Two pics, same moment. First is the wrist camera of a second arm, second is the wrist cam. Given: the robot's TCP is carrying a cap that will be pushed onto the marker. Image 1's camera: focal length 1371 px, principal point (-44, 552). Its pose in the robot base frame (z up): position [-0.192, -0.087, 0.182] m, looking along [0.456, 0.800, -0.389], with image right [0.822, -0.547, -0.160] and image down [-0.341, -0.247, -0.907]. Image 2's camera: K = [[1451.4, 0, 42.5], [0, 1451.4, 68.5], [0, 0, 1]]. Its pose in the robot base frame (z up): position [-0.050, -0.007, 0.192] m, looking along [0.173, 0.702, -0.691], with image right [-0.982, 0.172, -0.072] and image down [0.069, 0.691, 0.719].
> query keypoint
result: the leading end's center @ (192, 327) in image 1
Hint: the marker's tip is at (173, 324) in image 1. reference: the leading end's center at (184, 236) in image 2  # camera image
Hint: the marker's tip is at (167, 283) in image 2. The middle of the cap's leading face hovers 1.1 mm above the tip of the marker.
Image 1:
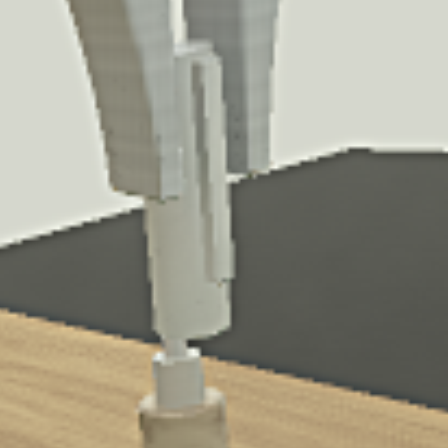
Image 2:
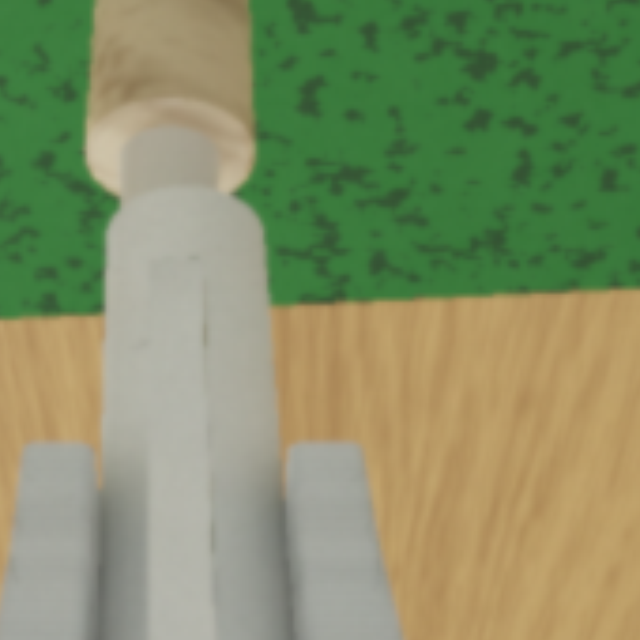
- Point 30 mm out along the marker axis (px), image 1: (155, 149)
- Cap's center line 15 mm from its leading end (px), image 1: (186, 240)
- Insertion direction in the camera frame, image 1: [0.16, 0.91, 0.39]
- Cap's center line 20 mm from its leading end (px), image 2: (190, 451)
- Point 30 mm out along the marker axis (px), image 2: (162, 630)
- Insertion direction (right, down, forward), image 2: [0.07, -0.72, 0.69]
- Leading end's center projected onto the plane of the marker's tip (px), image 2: (184, 226)
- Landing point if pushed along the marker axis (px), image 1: (193, 333)
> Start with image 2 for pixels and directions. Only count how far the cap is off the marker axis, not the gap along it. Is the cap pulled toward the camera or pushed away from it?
pulled
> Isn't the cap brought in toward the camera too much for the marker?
Yes
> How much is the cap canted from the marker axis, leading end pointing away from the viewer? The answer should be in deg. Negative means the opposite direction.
+4
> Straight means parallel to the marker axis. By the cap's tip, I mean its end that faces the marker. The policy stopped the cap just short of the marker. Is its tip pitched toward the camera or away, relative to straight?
Its tip is pitched away from the camera.
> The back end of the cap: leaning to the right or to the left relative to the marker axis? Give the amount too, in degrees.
1° right
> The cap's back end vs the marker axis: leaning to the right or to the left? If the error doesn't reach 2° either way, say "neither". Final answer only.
neither
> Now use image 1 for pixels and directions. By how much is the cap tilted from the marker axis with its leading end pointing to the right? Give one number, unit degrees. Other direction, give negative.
-1
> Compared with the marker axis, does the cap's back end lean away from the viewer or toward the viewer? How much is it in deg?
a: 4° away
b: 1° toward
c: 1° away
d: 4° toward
d
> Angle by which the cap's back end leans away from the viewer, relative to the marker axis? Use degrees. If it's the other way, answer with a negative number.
-4
